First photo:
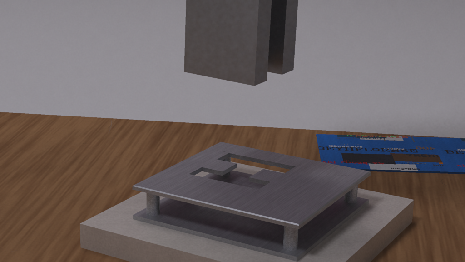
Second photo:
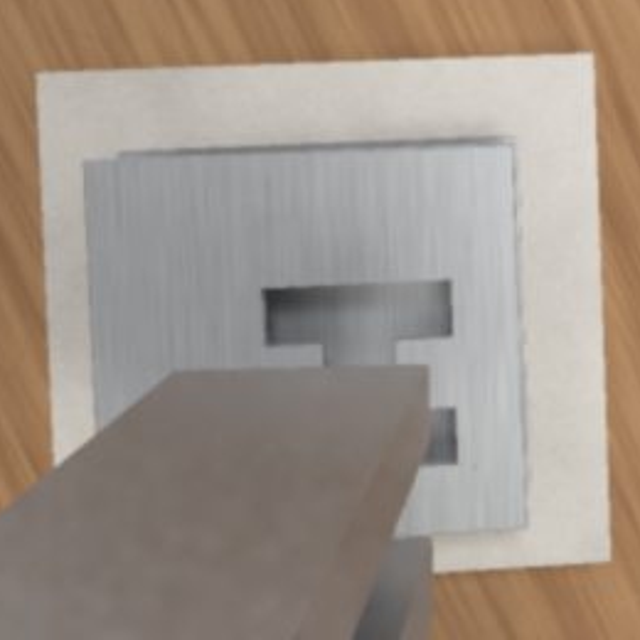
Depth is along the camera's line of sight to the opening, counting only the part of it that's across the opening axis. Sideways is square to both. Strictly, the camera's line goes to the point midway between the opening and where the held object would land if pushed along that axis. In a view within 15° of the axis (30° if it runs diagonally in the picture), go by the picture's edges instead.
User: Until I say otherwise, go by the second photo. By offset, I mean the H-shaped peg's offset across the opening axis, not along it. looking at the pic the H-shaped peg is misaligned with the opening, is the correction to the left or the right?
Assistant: to the left
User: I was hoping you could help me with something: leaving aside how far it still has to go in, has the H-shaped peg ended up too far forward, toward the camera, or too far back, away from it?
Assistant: forward
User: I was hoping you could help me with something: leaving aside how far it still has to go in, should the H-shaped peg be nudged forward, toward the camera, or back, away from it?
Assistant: back
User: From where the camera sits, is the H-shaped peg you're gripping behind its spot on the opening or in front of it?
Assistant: In front
